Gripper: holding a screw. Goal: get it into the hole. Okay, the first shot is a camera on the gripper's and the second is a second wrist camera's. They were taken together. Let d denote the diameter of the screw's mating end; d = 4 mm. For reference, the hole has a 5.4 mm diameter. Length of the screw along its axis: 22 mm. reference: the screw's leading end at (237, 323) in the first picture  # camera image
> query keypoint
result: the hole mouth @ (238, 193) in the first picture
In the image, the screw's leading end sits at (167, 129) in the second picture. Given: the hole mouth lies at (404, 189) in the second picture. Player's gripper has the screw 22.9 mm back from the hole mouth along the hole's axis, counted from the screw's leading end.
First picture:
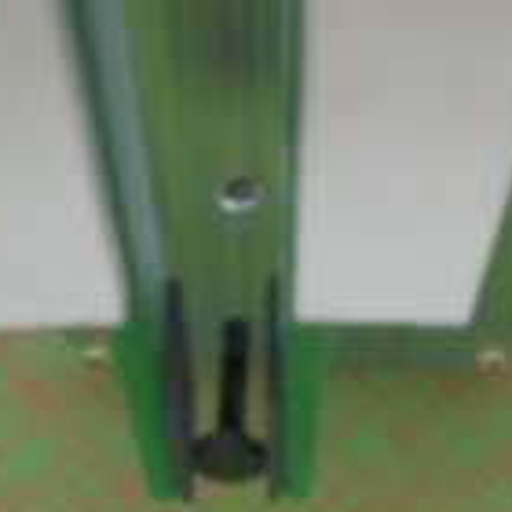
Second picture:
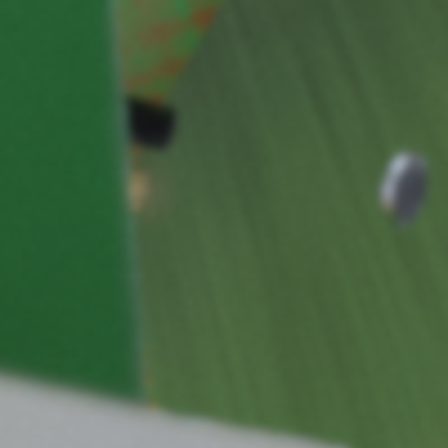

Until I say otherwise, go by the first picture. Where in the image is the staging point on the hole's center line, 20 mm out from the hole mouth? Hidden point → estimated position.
(236, 299)

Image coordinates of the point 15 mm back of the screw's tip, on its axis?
(231, 418)

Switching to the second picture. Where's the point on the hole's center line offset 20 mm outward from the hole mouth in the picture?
(203, 149)

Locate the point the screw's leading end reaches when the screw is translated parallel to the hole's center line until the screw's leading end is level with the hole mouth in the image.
(399, 177)

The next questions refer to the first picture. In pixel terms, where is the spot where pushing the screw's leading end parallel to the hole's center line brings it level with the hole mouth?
(239, 201)

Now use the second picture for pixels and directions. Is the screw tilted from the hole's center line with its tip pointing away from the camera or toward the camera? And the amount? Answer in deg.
Unclear from this view: probably between 10° toward and 19° away. I'd look again from closer, or from another side.

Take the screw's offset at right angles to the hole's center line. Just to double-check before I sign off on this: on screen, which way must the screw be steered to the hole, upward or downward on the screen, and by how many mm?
Downward, 1 mm

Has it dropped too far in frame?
No

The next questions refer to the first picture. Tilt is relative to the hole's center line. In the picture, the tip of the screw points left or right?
right

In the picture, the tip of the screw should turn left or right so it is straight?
left

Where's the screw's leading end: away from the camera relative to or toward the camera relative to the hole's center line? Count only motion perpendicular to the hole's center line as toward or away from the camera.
away

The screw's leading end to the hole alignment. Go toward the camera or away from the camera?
toward
